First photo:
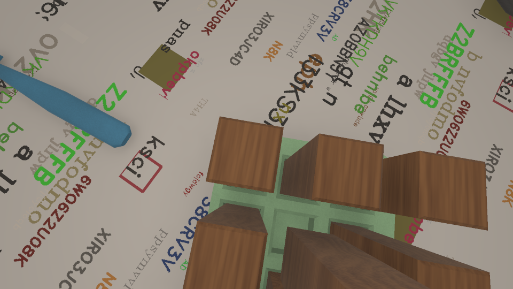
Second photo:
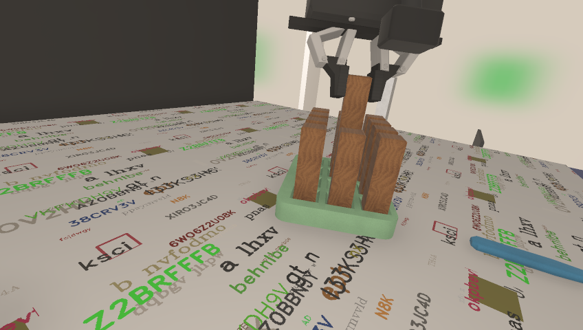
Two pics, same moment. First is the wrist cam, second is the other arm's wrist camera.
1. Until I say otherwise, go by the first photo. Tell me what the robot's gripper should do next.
Shift the gripped block 1.7 mm toward the top of the picture. Then push it straight in.

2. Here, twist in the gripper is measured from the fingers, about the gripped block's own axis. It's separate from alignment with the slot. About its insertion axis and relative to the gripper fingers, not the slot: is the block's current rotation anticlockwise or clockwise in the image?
clockwise

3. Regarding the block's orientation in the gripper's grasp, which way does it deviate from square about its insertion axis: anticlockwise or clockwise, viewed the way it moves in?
Clockwise
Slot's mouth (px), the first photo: (293, 235)
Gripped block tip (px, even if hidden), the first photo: (307, 255)
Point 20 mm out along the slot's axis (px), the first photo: (302, 245)
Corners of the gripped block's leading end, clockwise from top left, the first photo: (288, 228), (330, 236), (326, 282), (282, 274)
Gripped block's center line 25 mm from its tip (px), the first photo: (327, 279)
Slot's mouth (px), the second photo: (339, 185)
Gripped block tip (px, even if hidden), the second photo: (343, 158)
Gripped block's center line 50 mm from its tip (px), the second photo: (353, 106)
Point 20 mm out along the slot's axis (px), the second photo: (342, 167)
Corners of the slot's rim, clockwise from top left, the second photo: (328, 179), (349, 182), (350, 191), (328, 188)
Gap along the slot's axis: 28.8 mm
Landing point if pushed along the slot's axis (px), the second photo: (339, 184)
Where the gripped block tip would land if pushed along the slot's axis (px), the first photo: (293, 239)

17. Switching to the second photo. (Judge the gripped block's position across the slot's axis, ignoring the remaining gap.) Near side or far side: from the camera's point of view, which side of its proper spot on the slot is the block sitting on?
Far side

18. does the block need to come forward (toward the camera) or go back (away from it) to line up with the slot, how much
forward, 1.7 mm
